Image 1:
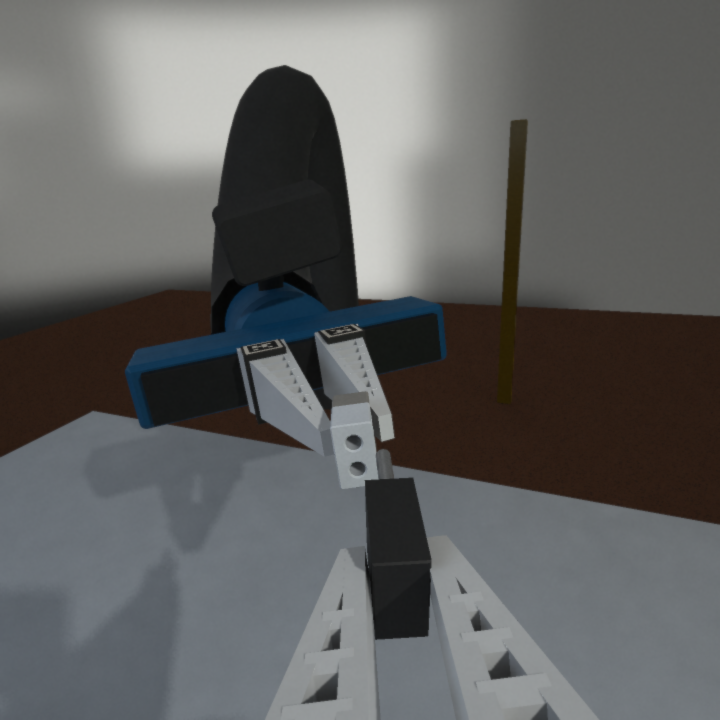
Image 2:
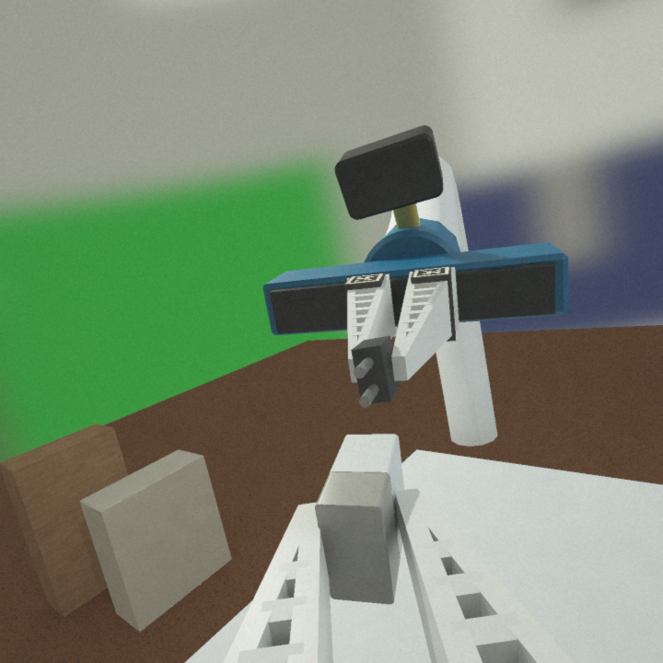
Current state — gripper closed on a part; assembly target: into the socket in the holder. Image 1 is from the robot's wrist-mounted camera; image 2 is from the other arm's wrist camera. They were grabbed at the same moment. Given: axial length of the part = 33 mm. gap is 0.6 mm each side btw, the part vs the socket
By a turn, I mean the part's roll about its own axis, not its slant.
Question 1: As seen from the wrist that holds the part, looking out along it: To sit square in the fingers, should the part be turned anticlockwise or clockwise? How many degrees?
anticlockwise, 6°
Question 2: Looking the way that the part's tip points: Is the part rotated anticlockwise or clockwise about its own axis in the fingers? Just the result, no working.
clockwise
